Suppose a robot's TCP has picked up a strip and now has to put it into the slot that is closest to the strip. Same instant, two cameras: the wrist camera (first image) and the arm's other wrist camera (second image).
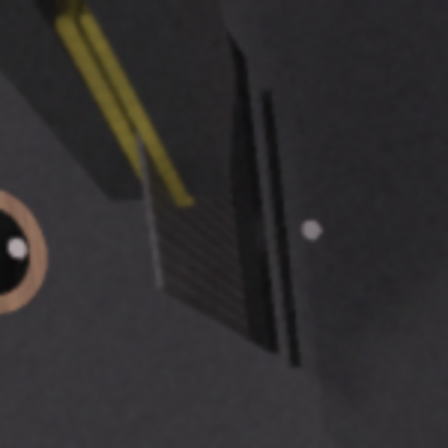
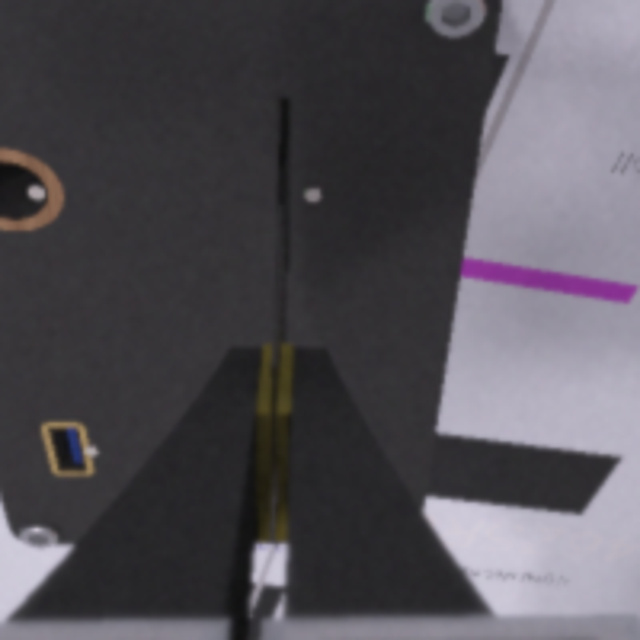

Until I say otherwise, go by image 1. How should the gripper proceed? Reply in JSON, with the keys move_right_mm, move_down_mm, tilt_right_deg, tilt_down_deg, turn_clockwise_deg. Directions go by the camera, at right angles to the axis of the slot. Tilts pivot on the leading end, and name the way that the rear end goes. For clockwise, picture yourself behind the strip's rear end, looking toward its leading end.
{"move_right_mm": -0.1, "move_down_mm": -0.1, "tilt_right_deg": 0, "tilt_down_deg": 0, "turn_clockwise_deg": 0}
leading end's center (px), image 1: (259, 211)
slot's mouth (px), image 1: (280, 232)
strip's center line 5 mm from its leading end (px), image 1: (244, 195)
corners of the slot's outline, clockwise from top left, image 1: (260, 91), (270, 90), (300, 365), (290, 366)
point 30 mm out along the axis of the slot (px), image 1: (178, 126)
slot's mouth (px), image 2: (284, 193)
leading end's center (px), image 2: (283, 239)
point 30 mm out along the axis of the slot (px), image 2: (277, 384)
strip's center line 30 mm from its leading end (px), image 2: (275, 455)
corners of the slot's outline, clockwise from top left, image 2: (278, 99), (289, 100), (288, 274), (280, 274)
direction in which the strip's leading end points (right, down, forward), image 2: [-0.03, -0.61, 0.80]
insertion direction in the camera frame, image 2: [-0.03, -0.61, 0.80]
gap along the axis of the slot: 8.3 mm
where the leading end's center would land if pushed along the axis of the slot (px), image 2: (285, 194)
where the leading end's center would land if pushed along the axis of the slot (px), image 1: (281, 233)
